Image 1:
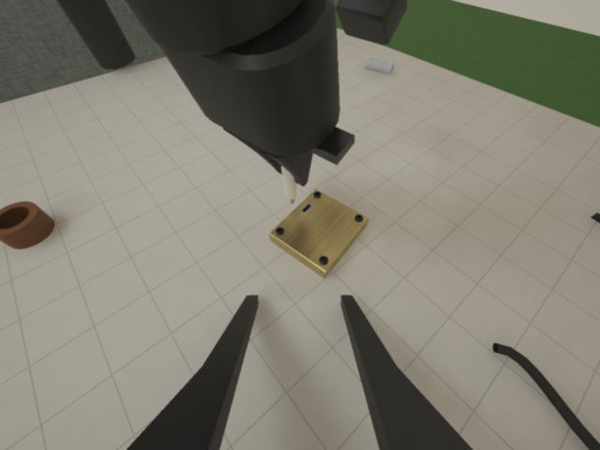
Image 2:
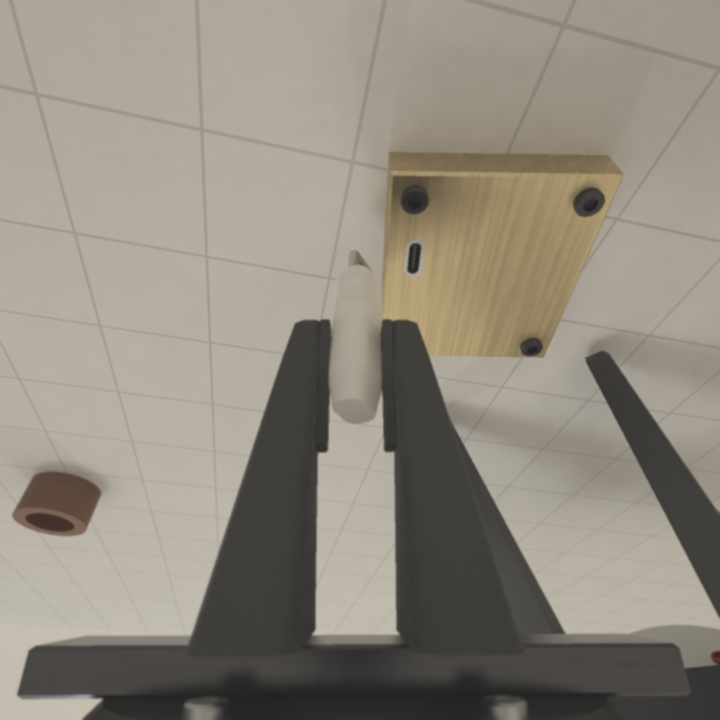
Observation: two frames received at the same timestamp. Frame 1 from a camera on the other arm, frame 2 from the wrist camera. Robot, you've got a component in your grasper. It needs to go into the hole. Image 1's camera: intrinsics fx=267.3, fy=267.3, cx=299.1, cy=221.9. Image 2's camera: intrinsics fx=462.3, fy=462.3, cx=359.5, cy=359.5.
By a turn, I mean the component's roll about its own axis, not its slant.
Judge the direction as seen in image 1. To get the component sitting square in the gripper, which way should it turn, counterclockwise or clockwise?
Clockwise
